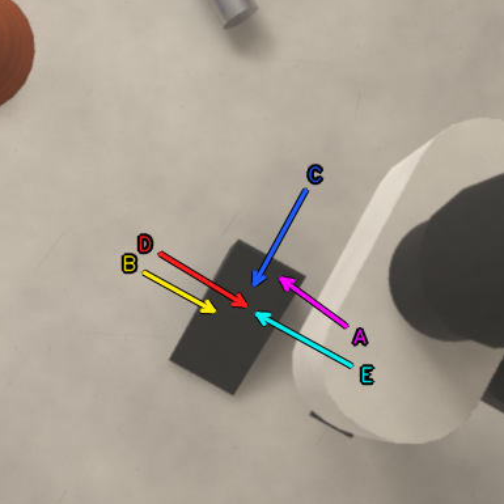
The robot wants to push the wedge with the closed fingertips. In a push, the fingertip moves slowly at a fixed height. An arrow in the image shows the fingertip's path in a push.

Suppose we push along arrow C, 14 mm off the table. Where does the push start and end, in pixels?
From (305, 190) to (254, 283)

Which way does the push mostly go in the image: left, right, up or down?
down

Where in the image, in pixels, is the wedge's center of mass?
(243, 303)

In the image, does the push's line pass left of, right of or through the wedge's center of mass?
Through it

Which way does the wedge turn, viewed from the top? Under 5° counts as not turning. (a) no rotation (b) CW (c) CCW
a
